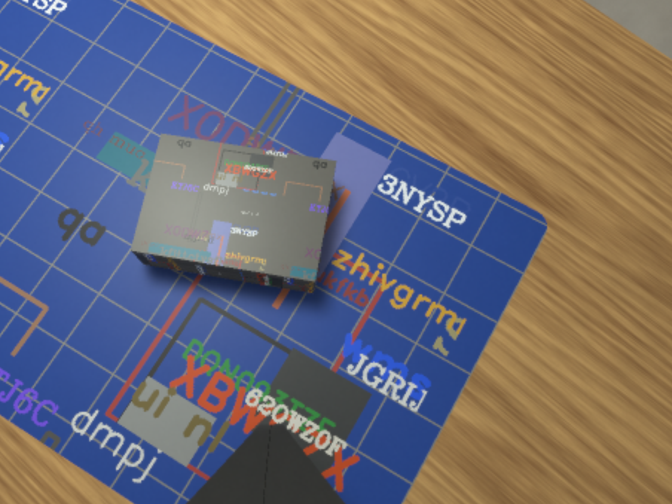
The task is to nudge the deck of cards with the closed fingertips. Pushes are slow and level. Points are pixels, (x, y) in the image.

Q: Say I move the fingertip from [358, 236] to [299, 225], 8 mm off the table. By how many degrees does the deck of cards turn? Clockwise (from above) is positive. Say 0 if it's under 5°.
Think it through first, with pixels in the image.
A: In the image, it goes mostly left.
The center of mass is at [237, 214].
The push's line passes through the center of mass.
Pushing left, through the center of mass, slides it with almost no turn.
Answer: 0
